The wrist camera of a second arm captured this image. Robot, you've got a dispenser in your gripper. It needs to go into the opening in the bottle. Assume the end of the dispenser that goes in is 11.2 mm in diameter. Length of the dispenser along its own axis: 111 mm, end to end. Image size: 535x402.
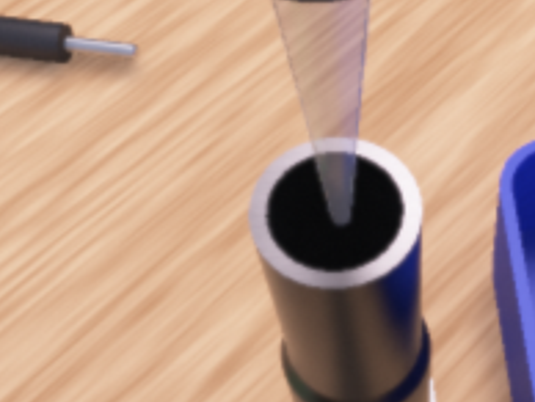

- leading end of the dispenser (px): (340, 217)
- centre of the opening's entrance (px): (335, 210)
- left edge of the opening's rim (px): (265, 219)
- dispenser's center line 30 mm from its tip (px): (326, 52)
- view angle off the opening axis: 28.8°
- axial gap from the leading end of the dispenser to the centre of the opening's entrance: 2.3 mm
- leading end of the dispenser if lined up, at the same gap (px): (334, 201)
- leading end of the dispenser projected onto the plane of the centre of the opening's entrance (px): (342, 225)
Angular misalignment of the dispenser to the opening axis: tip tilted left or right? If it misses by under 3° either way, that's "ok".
ok
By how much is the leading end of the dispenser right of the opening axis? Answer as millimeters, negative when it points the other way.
0.5
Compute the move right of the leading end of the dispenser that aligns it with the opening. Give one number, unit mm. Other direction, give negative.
-0.5
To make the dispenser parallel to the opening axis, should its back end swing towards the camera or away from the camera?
towards
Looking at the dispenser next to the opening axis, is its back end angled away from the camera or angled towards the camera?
away
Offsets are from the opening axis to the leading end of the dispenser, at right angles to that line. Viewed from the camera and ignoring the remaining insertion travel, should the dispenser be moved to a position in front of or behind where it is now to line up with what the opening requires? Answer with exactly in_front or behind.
behind
